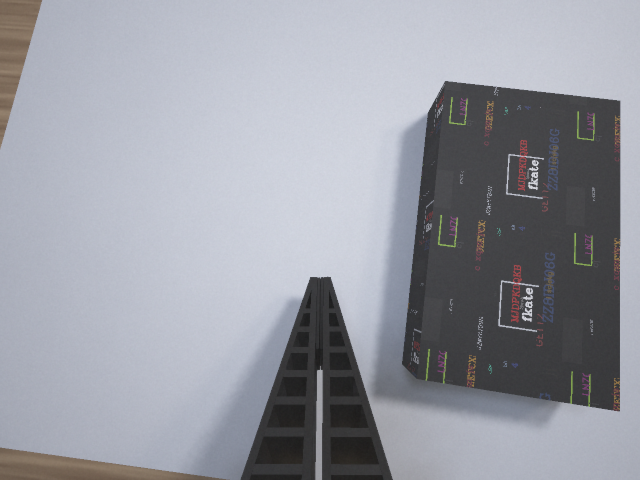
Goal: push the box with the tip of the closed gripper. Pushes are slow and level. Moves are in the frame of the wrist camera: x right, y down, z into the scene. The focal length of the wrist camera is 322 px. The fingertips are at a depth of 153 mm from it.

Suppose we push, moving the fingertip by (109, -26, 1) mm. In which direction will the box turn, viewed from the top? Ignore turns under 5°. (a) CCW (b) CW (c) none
a
